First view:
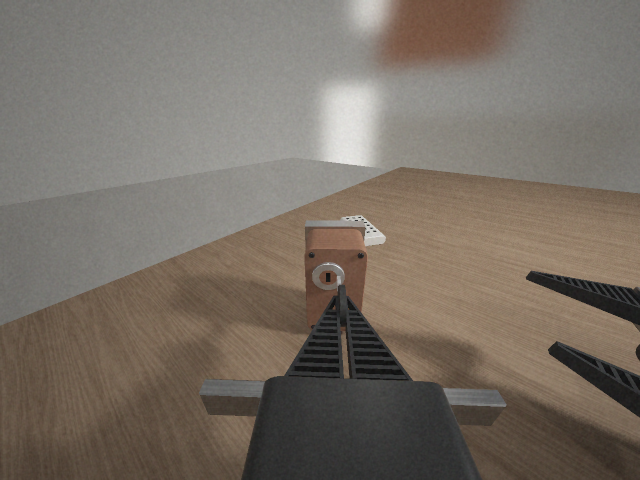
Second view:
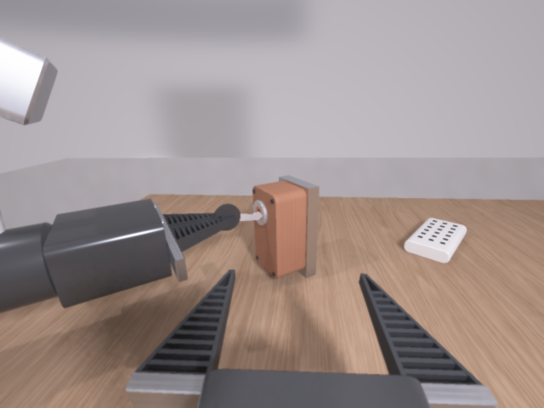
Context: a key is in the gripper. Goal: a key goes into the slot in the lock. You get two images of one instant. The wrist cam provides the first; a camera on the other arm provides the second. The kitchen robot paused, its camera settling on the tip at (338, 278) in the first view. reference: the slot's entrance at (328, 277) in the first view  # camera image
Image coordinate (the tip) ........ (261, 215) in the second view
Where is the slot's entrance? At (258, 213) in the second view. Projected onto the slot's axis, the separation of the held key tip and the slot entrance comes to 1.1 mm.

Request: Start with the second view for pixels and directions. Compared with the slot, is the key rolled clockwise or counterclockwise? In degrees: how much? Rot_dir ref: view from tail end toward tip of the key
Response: Unclear from this view: probably between 12° clockwise and 16° counterclockwise. A closer look or another angle would help.

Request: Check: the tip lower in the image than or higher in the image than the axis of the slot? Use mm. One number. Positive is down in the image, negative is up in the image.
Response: +2.6

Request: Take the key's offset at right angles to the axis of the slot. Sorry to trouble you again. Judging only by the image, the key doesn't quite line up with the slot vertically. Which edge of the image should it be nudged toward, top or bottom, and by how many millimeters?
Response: Top, 2.6 mm

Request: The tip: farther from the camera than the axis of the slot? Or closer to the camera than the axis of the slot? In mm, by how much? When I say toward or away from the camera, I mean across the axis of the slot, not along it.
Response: closer, 7.0 mm

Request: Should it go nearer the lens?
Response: No

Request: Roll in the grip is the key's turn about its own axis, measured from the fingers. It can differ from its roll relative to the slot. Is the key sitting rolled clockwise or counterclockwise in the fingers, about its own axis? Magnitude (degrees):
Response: Hard to tell from this view: somewhere between 11° clockwise and 17° counterclockwise. I'd look again from closer, or from another side.

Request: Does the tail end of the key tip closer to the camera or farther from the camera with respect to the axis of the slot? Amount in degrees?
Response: closer, 5°

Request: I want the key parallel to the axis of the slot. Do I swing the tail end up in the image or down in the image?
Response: down

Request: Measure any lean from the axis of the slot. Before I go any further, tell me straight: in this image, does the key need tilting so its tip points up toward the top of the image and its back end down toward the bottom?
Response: Yes

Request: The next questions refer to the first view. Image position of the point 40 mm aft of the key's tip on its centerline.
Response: (342, 311)

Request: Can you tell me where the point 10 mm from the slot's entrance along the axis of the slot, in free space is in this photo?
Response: (328, 286)

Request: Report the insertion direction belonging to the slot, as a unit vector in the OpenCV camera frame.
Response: [0.03, -0.47, 0.88]

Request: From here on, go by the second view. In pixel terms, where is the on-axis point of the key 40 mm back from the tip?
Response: (220, 217)

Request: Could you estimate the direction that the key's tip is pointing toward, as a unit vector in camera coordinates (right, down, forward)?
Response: [0.85, -0.03, 0.52]

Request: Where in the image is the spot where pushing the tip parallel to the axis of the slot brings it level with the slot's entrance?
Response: (262, 215)

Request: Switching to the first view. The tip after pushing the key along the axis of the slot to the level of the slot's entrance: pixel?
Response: (338, 277)
